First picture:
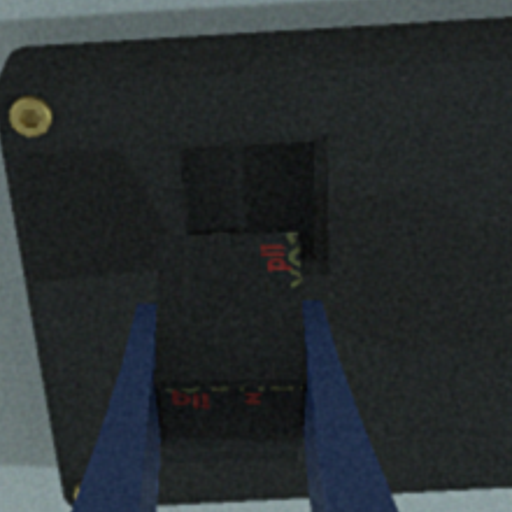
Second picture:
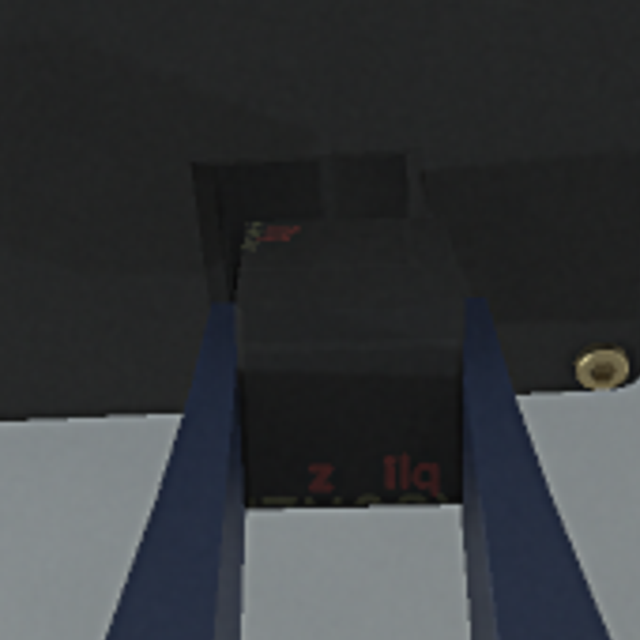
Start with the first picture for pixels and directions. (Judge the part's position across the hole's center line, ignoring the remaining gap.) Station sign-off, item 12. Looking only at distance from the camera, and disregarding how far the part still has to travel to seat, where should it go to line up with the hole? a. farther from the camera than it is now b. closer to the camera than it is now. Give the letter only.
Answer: b
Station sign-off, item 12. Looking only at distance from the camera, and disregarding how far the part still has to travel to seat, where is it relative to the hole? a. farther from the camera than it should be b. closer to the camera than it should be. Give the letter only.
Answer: a
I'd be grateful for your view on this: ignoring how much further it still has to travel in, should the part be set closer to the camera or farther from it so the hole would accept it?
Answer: closer
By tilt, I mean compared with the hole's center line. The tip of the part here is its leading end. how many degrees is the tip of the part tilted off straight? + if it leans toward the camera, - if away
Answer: +19°
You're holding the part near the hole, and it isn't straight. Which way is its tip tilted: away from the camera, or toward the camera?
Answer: toward
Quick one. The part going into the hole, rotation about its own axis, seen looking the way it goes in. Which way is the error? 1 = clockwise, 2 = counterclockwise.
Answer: 1
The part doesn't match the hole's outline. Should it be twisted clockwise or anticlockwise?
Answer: anticlockwise
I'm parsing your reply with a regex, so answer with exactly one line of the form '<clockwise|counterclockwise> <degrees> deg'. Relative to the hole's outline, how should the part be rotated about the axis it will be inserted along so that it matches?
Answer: counterclockwise 2 deg
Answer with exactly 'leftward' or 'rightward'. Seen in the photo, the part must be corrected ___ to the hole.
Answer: rightward
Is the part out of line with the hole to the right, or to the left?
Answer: left
